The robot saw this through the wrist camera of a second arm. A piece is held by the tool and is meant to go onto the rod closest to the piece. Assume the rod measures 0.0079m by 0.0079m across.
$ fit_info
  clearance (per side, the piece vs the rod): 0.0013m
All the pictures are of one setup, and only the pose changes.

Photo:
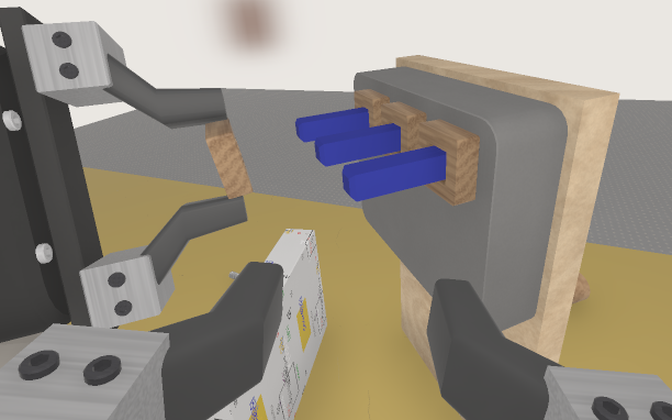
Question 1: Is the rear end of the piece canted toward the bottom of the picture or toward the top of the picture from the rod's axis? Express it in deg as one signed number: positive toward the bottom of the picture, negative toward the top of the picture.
6.2
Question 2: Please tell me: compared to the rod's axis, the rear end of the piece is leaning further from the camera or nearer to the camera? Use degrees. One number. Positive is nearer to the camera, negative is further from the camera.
-3.5
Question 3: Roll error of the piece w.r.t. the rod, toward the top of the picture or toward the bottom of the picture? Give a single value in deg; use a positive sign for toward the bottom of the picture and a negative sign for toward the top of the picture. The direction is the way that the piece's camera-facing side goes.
-1.7
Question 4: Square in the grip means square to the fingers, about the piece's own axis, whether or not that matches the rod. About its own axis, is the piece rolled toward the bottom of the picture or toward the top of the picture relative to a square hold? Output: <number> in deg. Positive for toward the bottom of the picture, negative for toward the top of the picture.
20.5
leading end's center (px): [240, 153]

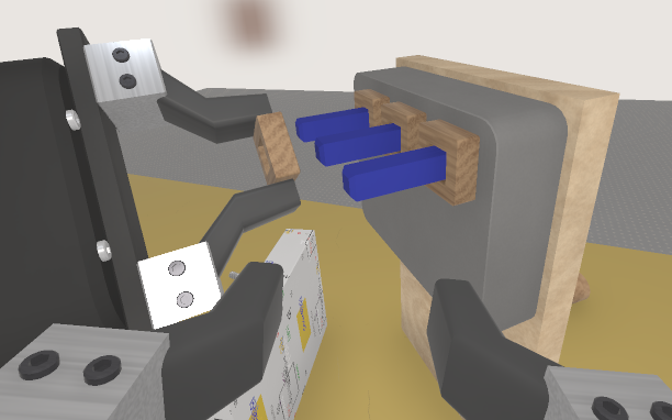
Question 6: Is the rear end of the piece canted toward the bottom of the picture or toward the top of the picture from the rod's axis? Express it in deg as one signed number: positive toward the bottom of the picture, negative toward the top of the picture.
2.0
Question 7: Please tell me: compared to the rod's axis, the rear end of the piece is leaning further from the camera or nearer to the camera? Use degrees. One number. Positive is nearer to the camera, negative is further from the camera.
3.3
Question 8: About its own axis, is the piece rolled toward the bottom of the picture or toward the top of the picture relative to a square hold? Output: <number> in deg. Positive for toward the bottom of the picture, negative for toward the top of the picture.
0.0
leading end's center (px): [286, 151]

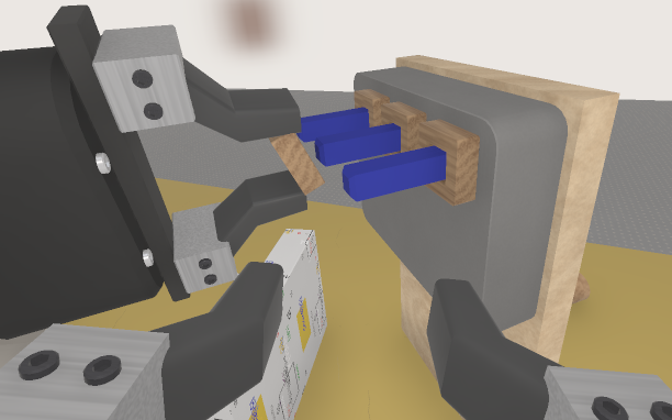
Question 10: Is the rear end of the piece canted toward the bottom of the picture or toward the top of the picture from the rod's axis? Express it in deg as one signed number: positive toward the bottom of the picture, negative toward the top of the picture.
20.4
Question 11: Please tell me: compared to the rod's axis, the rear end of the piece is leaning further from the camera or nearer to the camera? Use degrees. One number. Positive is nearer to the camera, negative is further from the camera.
-9.1
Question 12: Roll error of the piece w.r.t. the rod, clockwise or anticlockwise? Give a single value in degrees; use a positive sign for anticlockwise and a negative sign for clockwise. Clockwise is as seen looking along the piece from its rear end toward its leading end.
7.4
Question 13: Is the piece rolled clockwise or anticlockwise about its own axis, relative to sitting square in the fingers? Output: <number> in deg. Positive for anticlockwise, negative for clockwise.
21.9
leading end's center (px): [304, 150]

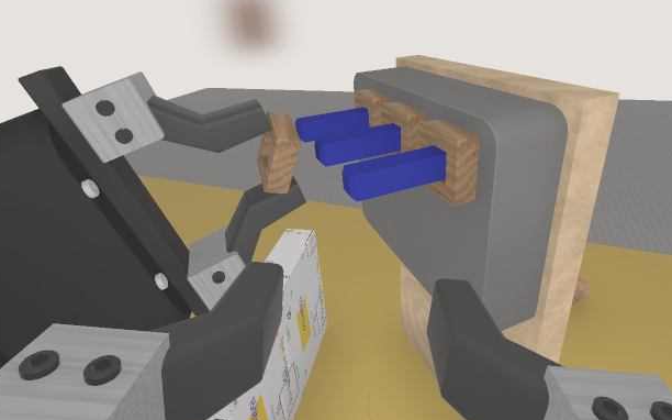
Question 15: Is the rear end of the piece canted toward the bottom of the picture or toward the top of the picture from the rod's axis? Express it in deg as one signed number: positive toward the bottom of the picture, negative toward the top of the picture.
-16.9
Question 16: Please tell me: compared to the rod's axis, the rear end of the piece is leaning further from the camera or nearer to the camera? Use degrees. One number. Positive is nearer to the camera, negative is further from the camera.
7.4
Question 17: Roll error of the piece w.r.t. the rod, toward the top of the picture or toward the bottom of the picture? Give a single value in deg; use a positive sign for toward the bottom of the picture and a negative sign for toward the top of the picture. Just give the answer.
12.0
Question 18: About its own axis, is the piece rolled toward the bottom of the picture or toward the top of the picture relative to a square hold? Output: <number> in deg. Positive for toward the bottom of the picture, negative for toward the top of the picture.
16.4
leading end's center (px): [288, 153]

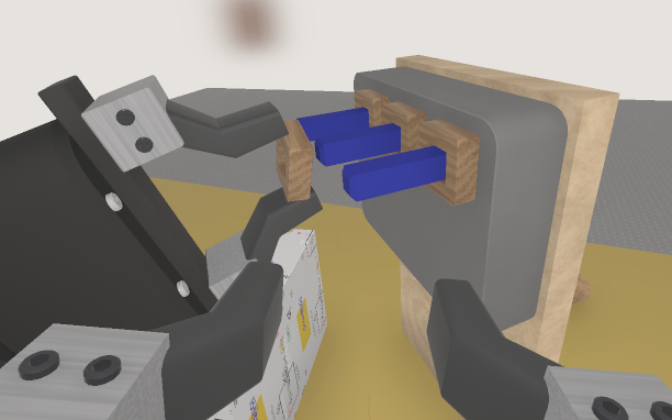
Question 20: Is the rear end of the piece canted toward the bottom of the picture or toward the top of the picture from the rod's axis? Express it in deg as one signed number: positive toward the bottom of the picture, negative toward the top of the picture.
-6.6
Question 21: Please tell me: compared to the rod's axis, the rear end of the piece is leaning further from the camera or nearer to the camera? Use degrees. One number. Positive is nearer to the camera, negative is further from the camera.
2.5
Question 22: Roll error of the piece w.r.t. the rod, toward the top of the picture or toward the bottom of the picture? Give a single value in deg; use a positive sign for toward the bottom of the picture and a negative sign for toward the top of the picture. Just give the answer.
13.1
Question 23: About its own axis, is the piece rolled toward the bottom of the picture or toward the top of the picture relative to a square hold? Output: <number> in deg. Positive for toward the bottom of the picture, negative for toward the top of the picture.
13.0
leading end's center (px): [304, 158]

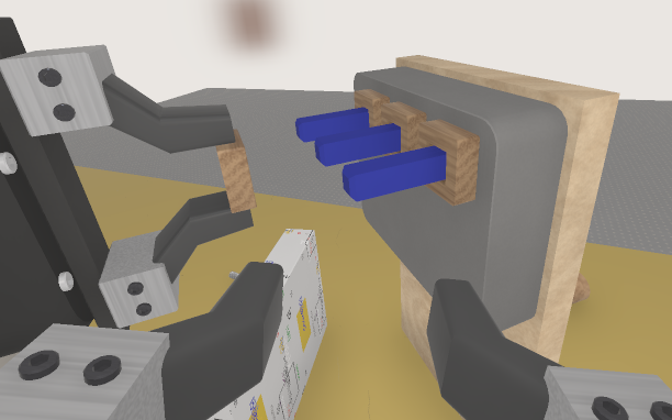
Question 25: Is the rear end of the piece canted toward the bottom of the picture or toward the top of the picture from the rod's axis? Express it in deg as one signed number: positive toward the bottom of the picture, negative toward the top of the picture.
0.0
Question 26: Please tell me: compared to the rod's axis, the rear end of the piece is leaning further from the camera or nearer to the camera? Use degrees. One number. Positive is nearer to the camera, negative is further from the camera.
0.0
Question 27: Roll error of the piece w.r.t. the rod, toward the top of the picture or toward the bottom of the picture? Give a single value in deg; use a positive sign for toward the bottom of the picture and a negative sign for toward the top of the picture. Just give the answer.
0.0
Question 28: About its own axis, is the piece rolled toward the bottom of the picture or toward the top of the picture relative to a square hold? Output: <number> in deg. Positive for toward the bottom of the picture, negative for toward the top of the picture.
0.0
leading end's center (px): [246, 166]

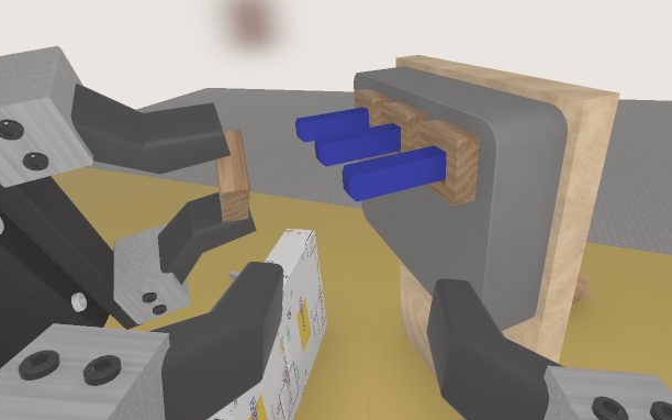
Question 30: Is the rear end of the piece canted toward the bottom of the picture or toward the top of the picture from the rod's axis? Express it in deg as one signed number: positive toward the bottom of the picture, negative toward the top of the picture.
-6.5
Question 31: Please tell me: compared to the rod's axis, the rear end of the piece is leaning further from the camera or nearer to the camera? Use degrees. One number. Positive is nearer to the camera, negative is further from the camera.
2.3
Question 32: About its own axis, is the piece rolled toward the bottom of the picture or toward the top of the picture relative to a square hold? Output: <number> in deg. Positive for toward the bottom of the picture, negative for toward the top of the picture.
18.9
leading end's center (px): [244, 175]

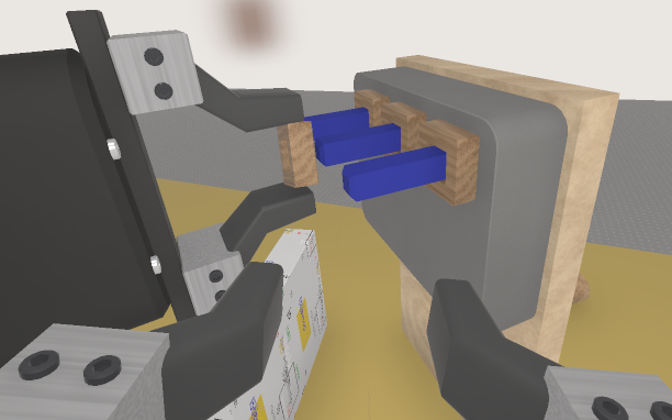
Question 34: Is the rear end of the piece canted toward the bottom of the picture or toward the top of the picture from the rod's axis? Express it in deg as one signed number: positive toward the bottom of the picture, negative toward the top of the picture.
-4.7
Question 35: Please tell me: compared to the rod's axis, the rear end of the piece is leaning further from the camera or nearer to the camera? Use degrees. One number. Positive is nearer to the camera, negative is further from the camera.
1.7
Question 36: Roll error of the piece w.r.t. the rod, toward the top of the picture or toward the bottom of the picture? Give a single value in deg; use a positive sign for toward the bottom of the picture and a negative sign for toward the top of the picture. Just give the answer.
-19.2
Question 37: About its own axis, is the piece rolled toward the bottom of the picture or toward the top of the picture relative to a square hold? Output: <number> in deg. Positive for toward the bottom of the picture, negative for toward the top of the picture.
-19.2
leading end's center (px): [307, 153]
